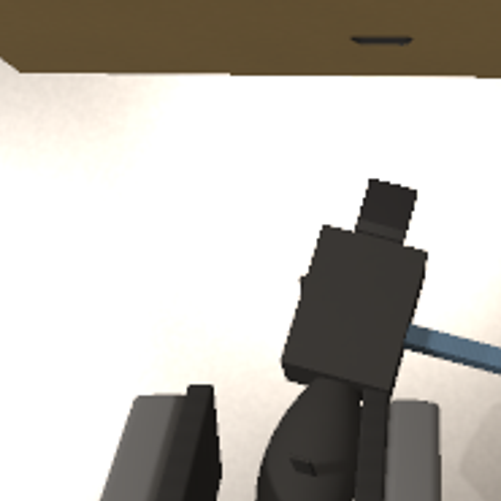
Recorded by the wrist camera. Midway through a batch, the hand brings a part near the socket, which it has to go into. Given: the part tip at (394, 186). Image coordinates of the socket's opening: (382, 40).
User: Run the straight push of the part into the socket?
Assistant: Not yet. Tilt the part's tail end 14.1 deg to the right and 11.2 deg further from the camera, pivoting on its tip. Twist it 2.9 deg anticlockwise, as seen from its tail end. Move the part 1.3 mm to the left and 3.7 mm nearer to the camera. Then guide it straight in.
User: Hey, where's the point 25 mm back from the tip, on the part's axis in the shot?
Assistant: (310, 473)
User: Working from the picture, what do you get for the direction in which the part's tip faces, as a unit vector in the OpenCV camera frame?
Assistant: [0.26, -0.93, 0.26]
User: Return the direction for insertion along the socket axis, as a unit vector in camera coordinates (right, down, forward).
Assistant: [0.02, -1.00, 0.07]
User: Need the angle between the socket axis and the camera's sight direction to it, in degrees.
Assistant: 72.5 deg
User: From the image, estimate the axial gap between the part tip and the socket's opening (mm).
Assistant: 11.2 mm
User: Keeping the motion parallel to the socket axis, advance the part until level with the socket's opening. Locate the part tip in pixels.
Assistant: (397, 54)
